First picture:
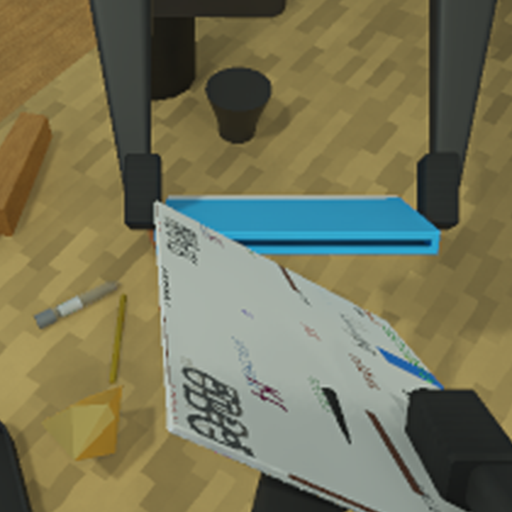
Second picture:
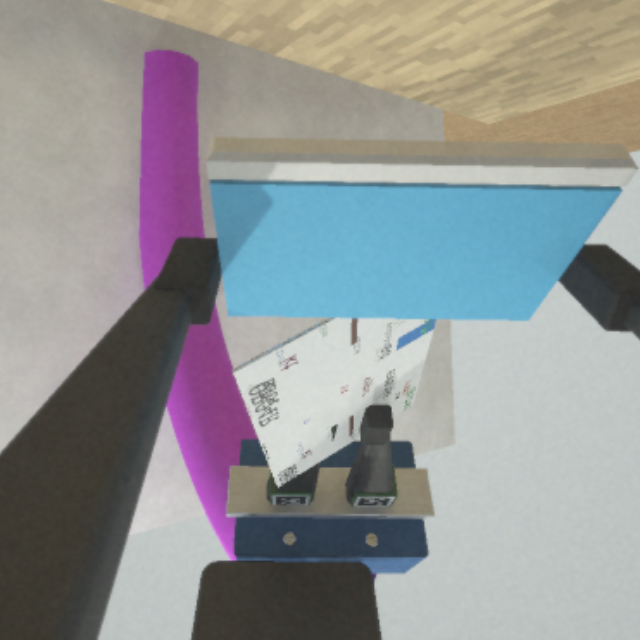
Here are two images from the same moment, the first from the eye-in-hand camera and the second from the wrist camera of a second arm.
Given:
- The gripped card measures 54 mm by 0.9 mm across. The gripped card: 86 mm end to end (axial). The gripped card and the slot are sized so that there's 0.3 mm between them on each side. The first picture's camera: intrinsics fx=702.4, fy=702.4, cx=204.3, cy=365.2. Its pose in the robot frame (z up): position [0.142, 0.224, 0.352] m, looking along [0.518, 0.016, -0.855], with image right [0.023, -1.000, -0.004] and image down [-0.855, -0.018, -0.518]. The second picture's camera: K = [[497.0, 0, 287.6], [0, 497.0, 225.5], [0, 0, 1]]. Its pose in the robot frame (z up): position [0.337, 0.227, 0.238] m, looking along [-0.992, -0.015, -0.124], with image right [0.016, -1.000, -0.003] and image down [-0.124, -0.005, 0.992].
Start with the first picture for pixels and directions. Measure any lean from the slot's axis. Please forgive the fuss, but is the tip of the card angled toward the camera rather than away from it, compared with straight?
Yes

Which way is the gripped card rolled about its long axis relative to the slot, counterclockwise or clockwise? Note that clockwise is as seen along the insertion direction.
Clockwise

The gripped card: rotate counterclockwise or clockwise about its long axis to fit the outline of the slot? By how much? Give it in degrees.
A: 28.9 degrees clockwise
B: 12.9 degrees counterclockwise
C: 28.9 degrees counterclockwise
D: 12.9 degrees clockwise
C

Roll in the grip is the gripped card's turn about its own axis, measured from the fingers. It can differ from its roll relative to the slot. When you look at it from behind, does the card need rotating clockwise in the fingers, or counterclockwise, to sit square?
counterclockwise

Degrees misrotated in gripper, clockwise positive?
+28.9°

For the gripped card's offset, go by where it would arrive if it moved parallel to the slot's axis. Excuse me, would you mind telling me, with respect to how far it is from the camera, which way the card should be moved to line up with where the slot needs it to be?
Nearer the camera

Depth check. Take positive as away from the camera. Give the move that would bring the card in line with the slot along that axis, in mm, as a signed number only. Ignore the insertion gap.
-1

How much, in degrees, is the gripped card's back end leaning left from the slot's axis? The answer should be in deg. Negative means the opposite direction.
-5.2

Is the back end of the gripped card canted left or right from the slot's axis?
Right
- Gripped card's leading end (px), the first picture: (275, 265)
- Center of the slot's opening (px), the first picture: (296, 244)
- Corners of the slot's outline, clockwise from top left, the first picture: (166, 240), (428, 240), (427, 247), (167, 247)
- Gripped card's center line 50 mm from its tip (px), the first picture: (338, 372)
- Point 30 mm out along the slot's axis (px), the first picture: (314, 290)
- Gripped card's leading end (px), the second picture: (350, 307)
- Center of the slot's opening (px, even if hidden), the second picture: (376, 308)
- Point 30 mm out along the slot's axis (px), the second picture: (358, 375)
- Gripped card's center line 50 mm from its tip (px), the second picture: (348, 401)
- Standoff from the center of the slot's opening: 5 mm
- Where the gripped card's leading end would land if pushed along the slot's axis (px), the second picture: (352, 294)
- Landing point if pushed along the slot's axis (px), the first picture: (274, 258)

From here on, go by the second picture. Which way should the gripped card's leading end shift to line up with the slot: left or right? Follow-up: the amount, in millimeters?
Right, 5 mm

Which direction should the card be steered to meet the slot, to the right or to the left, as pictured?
It should be steered to the right.
